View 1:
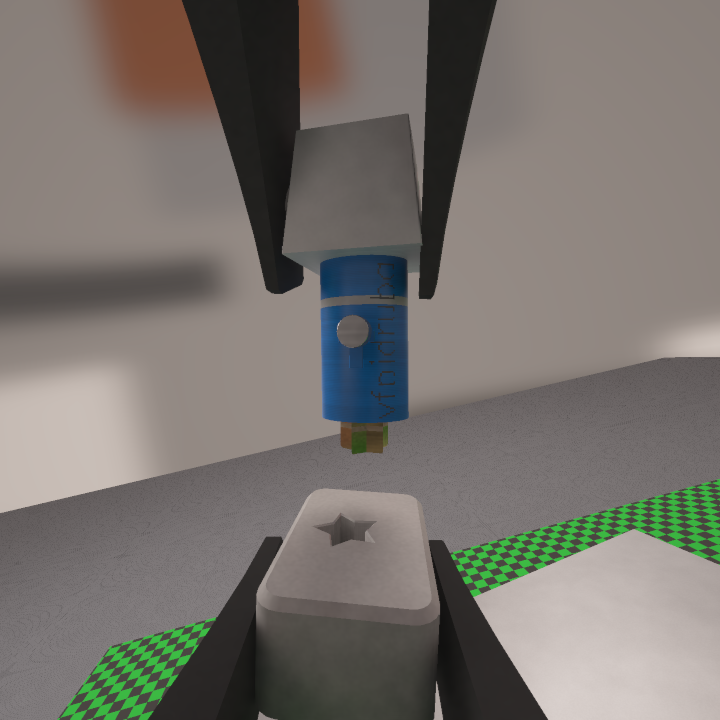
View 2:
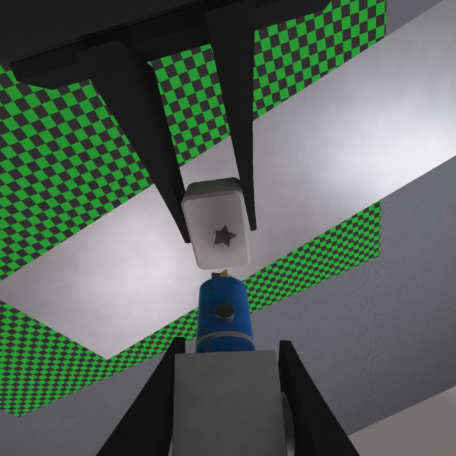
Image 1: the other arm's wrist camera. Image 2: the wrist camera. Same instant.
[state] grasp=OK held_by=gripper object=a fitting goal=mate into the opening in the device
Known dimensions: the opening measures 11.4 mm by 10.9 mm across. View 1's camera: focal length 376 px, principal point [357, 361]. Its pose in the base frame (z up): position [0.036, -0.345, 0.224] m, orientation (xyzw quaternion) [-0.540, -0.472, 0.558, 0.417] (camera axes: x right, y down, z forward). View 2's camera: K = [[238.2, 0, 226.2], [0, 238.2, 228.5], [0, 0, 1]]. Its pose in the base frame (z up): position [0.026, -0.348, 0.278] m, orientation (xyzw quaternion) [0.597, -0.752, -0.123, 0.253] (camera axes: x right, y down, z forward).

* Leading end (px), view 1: [365, 448]
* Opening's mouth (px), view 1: [347, 529]
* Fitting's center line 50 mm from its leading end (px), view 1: [362, 211]
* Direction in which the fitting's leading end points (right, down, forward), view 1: [0.01, 1.00, 0.03]
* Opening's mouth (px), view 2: [223, 236]
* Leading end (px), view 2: [222, 277]
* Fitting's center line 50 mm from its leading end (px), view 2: [227, 423]
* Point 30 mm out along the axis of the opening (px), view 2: [220, 287]
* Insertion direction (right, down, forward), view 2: [0.01, -0.52, 0.85]
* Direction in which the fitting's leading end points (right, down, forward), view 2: [-0.04, -0.54, 0.84]
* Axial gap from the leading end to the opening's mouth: 11 mm
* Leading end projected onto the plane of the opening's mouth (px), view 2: [223, 260]
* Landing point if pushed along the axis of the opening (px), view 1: [363, 499]

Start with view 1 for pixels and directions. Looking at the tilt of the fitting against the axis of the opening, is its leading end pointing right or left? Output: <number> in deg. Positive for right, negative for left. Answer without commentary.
+3

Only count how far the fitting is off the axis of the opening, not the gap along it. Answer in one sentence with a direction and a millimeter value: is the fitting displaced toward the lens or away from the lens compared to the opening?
It is displaced 13 mm away from the lens.

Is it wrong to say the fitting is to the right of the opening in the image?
No

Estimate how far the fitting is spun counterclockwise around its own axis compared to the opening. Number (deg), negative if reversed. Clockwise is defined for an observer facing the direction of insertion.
-8

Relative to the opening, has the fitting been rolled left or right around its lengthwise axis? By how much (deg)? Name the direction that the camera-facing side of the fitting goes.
Left, 8 degrees
